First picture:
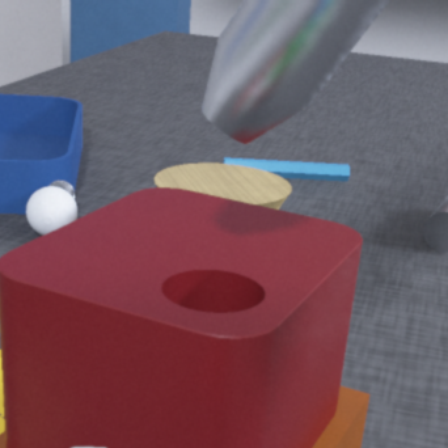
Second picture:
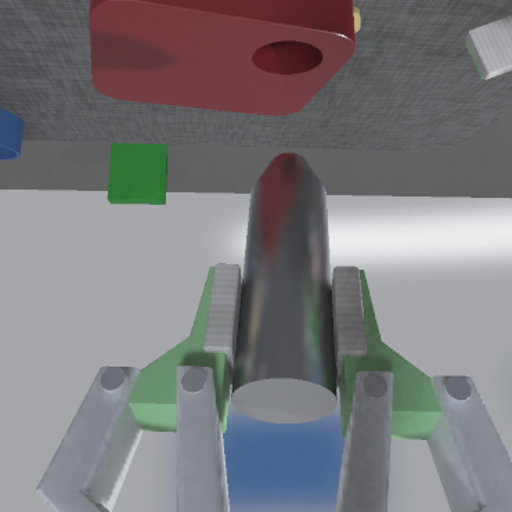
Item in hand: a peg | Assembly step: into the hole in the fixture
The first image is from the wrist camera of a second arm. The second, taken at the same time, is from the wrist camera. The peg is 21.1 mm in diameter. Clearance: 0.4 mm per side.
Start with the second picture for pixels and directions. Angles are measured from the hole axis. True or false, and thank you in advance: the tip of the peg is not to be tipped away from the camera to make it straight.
True
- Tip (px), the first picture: [225, 125]
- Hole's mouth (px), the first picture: [213, 290]
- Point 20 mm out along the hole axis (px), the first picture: [219, 199]
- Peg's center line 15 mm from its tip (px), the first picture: [272, 61]
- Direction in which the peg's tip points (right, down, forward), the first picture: [-0.58, 0.72, 0.38]
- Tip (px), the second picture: [289, 166]
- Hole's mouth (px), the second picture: [287, 58]
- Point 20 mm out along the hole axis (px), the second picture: [288, 119]
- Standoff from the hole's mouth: 35 mm
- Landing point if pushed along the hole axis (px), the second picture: [287, 58]
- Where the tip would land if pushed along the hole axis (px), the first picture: [213, 290]
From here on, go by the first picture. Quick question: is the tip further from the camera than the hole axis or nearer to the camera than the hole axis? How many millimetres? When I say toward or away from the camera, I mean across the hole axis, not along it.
0 mm
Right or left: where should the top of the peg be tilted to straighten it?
left
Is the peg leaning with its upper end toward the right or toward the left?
Its upper end is leaning toward the right.
